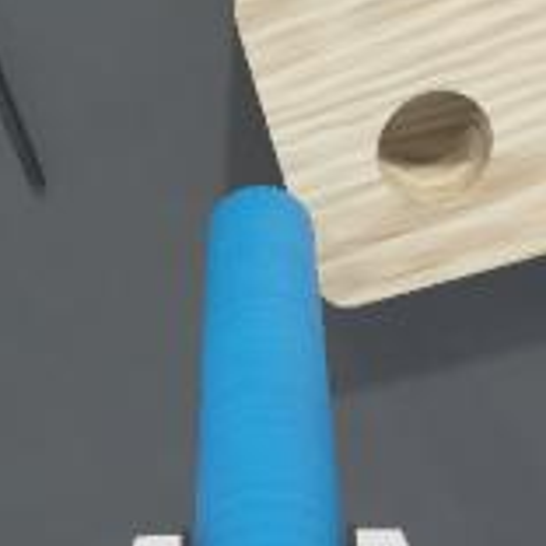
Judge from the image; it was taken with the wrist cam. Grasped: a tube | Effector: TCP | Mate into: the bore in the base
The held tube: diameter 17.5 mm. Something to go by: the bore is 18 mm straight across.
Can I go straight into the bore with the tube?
No. Shift the tube 28.9 mm to the right and 8.5 mm nearer to the camera. Then guide it straight in.
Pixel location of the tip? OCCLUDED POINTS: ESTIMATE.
[260, 237]
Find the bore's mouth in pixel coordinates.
[434, 149]
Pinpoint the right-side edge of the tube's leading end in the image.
[313, 228]
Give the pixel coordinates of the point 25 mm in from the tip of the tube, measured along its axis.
[262, 322]
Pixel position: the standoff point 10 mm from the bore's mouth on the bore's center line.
[442, 179]
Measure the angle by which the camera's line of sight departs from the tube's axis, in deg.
28°
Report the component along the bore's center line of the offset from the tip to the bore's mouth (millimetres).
1.9 mm
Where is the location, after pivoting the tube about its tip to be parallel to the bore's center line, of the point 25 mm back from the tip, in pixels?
[261, 322]
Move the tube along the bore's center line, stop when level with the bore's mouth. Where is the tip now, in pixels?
[260, 231]
